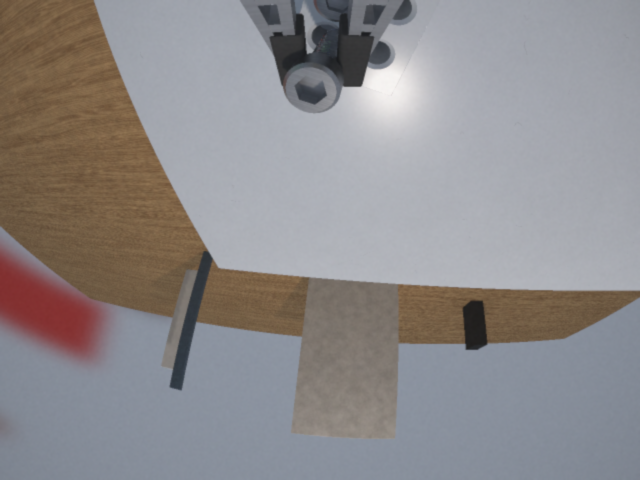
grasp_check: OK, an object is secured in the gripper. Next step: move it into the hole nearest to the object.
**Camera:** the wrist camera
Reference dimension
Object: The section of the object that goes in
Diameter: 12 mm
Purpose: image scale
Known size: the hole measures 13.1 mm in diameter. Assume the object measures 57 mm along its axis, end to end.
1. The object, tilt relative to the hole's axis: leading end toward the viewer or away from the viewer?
away
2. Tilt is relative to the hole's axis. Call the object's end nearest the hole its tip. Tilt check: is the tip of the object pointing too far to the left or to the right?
right
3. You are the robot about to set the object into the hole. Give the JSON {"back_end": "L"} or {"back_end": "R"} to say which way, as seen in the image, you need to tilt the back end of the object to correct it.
{"back_end": "R"}
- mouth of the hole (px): (324, 38)
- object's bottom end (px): (335, 39)
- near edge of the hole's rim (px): (327, 25)
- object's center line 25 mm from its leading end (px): (326, 57)
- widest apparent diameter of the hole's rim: 28 px
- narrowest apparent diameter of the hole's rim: 25 px
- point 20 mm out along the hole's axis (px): (321, 53)
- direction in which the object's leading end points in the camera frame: [0.18, -0.80, 0.57]
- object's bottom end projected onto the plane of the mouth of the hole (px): (335, 39)
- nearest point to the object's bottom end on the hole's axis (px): (324, 38)
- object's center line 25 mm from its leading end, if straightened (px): (332, 60)
